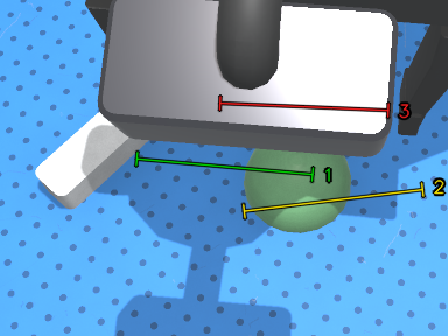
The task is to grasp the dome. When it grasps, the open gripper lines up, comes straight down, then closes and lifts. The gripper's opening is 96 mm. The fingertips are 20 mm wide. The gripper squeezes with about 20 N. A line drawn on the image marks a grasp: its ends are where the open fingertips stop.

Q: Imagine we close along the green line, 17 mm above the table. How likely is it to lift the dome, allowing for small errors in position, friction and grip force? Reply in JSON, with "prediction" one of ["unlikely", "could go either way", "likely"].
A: {"prediction": "unlikely"}
